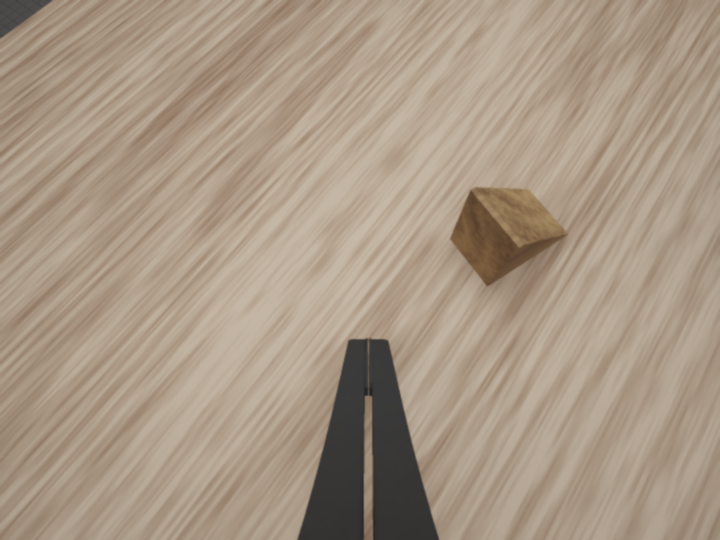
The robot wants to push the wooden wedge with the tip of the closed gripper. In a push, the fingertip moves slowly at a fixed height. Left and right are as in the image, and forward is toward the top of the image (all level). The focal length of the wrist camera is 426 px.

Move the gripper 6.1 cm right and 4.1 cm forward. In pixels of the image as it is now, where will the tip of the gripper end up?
[512, 245]

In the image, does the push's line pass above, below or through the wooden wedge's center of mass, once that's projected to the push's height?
Below it

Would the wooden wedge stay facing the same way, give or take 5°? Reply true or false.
false

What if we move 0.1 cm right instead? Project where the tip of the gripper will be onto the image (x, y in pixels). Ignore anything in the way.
[370, 342]
